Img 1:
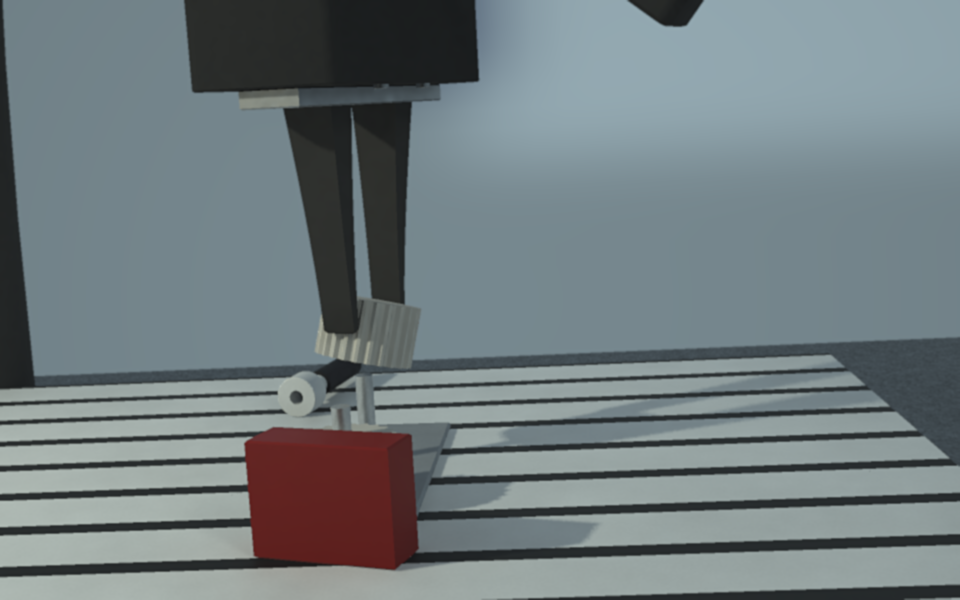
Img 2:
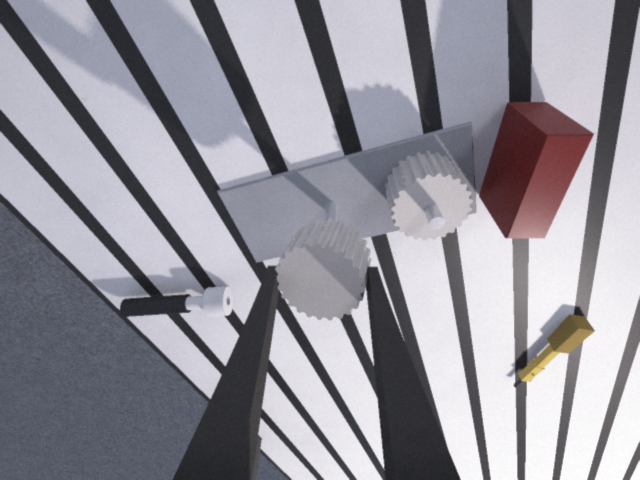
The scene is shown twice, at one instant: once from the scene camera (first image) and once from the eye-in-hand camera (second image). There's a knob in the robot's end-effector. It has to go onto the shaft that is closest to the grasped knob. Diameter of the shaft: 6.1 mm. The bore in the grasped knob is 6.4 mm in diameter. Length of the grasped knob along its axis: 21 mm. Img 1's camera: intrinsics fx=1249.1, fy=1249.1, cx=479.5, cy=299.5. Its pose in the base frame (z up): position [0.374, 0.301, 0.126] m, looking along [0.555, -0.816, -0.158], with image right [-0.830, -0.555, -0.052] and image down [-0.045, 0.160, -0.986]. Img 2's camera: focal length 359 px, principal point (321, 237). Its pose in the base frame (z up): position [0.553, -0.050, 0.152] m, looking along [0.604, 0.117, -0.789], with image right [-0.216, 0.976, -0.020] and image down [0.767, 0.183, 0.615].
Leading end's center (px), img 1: (363, 359)
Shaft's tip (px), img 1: (363, 374)
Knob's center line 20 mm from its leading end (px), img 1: (373, 302)
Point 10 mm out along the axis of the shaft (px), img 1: (361, 346)
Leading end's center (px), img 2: (330, 255)
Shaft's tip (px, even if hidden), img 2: (330, 247)
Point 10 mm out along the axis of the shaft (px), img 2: (330, 262)
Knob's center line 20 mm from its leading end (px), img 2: (319, 282)
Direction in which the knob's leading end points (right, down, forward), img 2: [0.23, -0.46, 0.86]
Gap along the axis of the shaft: 5.5 mm
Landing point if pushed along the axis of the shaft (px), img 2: (330, 246)
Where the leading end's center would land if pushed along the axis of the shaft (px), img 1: (364, 374)
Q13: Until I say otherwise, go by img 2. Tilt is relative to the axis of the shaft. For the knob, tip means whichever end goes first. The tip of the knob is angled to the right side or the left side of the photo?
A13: It is angled to the right side.
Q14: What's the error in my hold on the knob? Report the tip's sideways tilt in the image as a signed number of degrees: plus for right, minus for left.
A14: 12°
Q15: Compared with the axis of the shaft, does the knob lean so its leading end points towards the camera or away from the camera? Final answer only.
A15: Away
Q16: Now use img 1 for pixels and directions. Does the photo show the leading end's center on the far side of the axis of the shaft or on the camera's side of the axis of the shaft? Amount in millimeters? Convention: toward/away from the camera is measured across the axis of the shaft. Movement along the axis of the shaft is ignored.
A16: 0.0 mm
